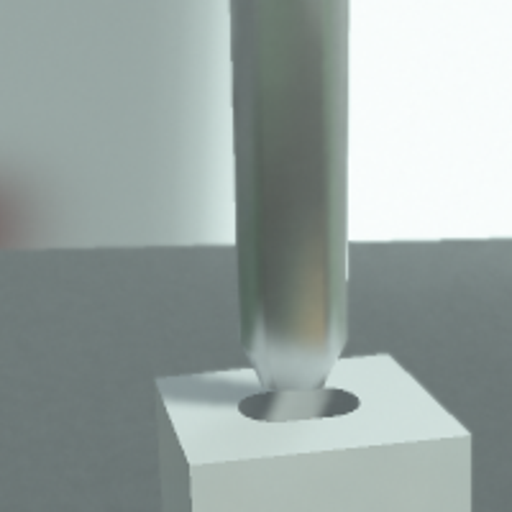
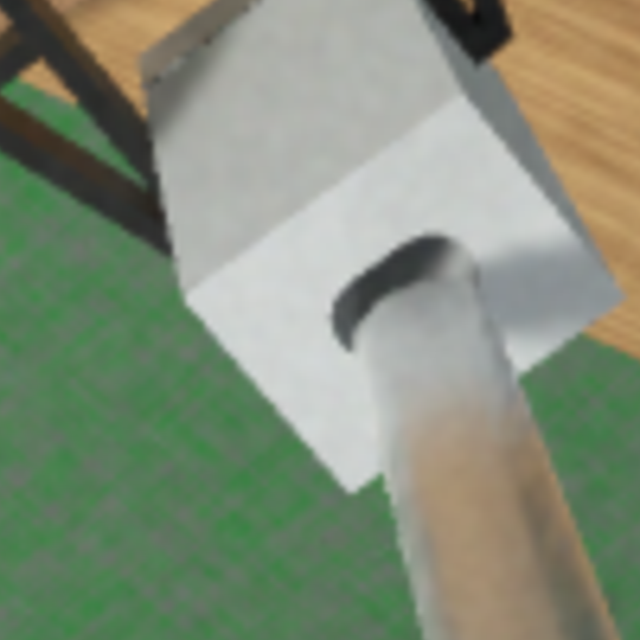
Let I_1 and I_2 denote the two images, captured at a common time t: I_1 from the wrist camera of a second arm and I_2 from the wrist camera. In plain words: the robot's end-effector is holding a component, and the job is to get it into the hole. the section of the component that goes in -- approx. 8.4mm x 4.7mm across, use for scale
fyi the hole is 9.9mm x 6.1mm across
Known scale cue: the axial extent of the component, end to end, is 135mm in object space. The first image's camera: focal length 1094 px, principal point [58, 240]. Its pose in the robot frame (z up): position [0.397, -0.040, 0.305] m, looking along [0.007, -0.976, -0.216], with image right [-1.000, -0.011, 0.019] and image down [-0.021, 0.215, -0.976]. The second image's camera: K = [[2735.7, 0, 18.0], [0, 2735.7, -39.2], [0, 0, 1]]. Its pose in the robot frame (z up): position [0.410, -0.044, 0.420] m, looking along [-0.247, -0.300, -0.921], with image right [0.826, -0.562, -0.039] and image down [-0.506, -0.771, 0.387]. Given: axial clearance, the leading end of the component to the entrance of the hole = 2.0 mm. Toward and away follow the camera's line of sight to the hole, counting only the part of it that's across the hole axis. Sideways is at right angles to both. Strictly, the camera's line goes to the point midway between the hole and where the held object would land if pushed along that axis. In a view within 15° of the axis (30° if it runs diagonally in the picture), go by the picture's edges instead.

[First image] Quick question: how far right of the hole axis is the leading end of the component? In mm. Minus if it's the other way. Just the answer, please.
-0.4
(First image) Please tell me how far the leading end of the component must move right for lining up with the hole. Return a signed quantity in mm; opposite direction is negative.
0.4
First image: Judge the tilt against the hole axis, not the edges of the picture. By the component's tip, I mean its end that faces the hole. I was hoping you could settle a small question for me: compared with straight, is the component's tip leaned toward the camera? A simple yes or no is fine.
No
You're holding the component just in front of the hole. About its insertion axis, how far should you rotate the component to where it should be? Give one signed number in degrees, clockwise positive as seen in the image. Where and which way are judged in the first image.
-12.4°
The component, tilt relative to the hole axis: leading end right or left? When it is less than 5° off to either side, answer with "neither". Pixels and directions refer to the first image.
neither
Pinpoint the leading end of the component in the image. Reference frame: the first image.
[292, 382]
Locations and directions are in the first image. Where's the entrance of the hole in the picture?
[298, 404]
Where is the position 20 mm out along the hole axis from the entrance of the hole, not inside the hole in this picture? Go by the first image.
[291, 162]
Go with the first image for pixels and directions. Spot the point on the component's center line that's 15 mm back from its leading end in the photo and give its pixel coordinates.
[291, 206]
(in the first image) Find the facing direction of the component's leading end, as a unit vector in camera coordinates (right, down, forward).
[0.08, 0.94, 0.34]
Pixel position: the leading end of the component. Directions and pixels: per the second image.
[415, 306]
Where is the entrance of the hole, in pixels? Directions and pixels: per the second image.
[405, 298]
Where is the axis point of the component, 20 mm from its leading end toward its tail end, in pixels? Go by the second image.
[456, 437]
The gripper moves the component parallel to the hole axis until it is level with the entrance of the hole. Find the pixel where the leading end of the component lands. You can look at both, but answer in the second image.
[410, 292]
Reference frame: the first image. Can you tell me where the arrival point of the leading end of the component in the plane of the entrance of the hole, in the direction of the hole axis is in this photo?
[293, 405]
